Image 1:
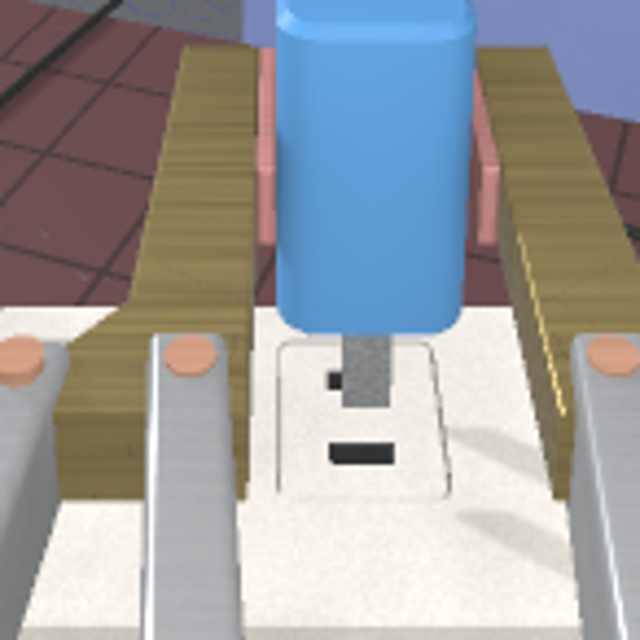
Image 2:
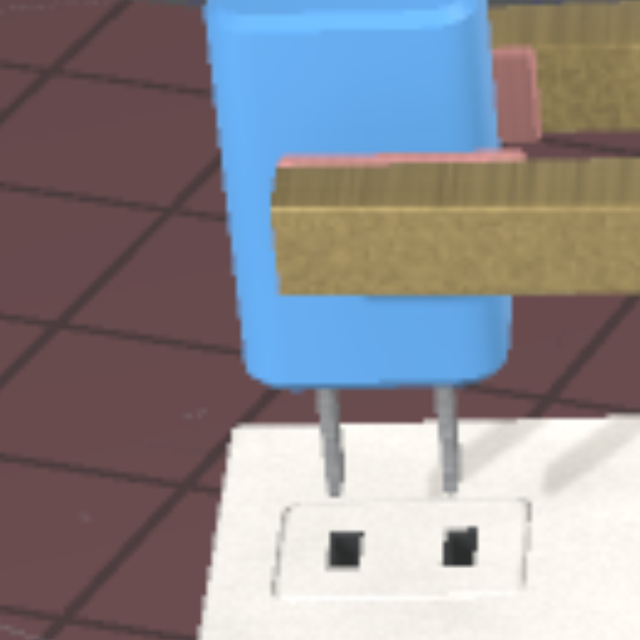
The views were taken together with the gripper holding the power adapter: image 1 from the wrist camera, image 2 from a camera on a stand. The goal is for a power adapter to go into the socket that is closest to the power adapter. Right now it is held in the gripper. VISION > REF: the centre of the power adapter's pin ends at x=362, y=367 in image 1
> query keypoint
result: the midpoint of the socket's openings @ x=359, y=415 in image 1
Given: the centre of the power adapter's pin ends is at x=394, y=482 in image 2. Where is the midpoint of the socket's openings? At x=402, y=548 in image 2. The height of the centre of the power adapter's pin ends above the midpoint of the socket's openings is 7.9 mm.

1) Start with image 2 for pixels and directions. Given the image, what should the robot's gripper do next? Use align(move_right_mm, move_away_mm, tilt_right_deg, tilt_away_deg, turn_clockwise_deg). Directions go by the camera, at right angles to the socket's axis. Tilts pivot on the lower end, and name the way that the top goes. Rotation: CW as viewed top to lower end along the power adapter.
align(0.1, -0.3, 0, 0, 0)

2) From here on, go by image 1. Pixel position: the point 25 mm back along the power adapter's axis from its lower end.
x=366, y=211

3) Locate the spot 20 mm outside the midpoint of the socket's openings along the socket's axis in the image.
x=362, y=294

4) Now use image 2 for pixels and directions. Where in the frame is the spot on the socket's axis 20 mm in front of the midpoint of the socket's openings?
x=386, y=385

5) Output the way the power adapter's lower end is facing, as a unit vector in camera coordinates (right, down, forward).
[0.00, 0.78, 0.63]

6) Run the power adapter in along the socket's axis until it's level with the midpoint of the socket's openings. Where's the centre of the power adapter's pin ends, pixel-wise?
x=401, y=547

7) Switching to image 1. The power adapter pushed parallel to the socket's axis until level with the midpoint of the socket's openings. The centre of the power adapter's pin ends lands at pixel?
x=361, y=414

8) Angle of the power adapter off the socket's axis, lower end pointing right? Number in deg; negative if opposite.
0
